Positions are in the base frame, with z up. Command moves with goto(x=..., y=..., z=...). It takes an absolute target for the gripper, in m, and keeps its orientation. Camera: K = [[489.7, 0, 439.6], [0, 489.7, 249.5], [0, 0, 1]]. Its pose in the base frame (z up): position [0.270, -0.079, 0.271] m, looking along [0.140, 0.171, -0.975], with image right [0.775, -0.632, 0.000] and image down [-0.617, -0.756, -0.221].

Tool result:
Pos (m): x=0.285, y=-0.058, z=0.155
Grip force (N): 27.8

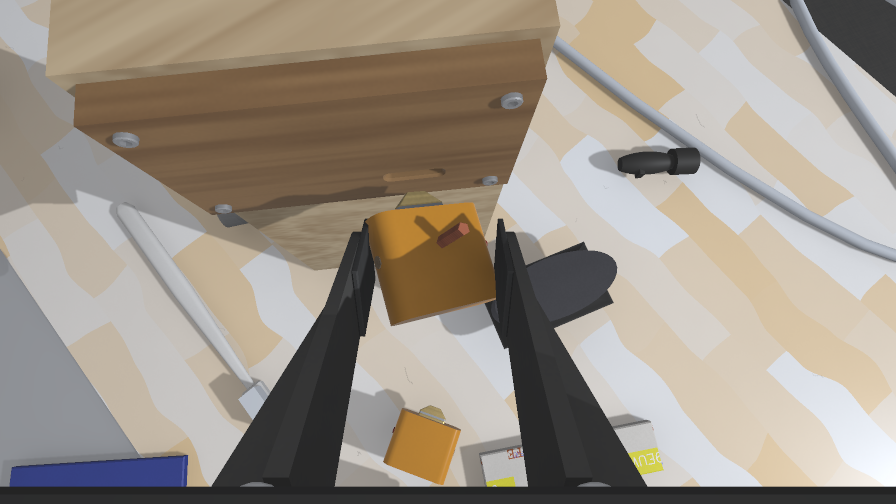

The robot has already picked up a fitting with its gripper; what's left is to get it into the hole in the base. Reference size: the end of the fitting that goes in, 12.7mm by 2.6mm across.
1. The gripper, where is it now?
x=0.285, y=-0.058, z=0.155

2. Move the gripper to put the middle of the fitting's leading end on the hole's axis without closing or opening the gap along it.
goto(x=0.285, y=-0.058, z=0.154)
